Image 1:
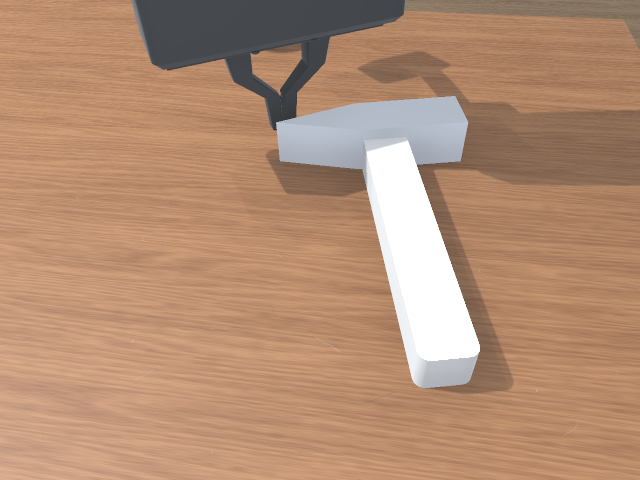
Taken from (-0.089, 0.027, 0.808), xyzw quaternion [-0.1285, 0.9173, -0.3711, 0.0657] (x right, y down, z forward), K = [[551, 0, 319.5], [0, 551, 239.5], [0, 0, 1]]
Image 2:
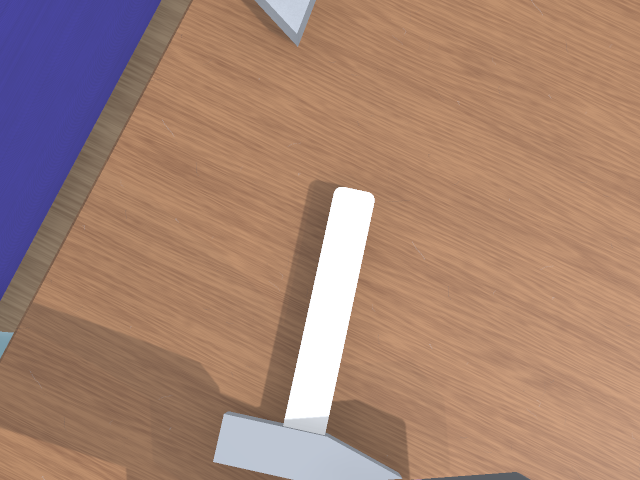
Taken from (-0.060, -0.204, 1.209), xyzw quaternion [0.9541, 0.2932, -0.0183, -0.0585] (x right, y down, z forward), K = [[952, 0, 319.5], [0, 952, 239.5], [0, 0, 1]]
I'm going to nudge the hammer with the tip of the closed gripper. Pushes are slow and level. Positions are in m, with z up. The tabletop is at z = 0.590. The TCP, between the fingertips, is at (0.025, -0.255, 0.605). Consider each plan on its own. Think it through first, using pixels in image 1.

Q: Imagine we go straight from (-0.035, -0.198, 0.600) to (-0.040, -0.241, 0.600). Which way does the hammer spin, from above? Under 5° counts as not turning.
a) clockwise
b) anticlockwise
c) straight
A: Center of mass: (388, 141)
Path: (352, 202) to (377, 159)
Looking along the push, its line passes 0.002 m left of the center of mass.
The fingertip meets that side 61° from head-on, so it slides along it, and the force ends up right of the center of mass.
That turns it counterclockwise.
Answer: b

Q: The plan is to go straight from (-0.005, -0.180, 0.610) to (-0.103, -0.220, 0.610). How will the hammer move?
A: Center of mass: (388, 141)
Path: (289, 201) to (481, 185)
Looking along the push, its line passes 0.055 m right of the center of mass.
Pushing on the right turns it counterclockwise.
Answer: It slides, and turns counterclockwise by about 50° (seen from above).

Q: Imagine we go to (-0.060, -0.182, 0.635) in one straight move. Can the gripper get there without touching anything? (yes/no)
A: Path of the gripper's tip: (282, 124) to (395, 180)
Height above the table: 0.015 m to 0.045 m
After 0.013 m, a finger hits the hammer at (295, 132).
Answer: no

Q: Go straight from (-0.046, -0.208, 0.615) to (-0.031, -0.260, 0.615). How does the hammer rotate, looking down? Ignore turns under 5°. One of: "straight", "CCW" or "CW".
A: Center of mass: (388, 141)
Path: (375, 174) to (370, 119)
Looking along the push, its line passes 0.011 m left of the center of mass.
Pushing on the left turns it clockwise.
Answer: CW

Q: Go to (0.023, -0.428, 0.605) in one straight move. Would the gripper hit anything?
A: Path of the gripper's tip: (282, 124) to (352, 12)
Height above the table: 0.015 m to 0.015 m
Nothing is in the way.
Answer: No

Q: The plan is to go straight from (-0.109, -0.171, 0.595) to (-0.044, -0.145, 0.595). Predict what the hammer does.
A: Center of mass: (388, 141)
Path: (479, 269) to (342, 281)
Looking along the push, its line passes 0.102 m left of the center of mass.
Pushing on the left turns it clockwise.
Answer: It slides, and turns clockwise by about 30° (seen from above).

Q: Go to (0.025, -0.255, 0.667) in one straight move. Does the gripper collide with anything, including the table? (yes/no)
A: Path of the gripper's tip: (282, 124) to (274, 31)
Height above the table: 0.015 m to 0.077 m
Nothing is in the way.
Answer: no

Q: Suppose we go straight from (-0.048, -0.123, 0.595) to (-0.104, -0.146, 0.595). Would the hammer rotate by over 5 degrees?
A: Center of mass: (388, 141)
Path: (339, 317) to (464, 305)
Looking along the push, its line passes 0.123 m right of the center of mass.
Pushing on the right turns it counterclockwise.
Answer: Yes
